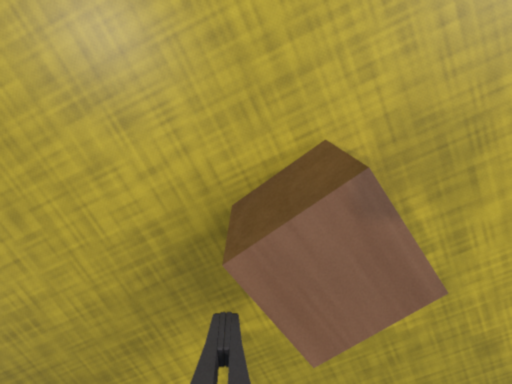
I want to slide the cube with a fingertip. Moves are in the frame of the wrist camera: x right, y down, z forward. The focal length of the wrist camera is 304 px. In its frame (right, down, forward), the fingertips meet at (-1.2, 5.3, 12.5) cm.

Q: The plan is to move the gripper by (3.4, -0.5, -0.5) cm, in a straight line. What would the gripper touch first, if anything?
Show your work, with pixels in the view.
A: Path of the gripper's tip: (226, 321) to (310, 312)
Height above the table: 4.1 cm to 4.4 cm
After 1.6 cm, a finger hits the cube at (278, 310).
Answer: The cube
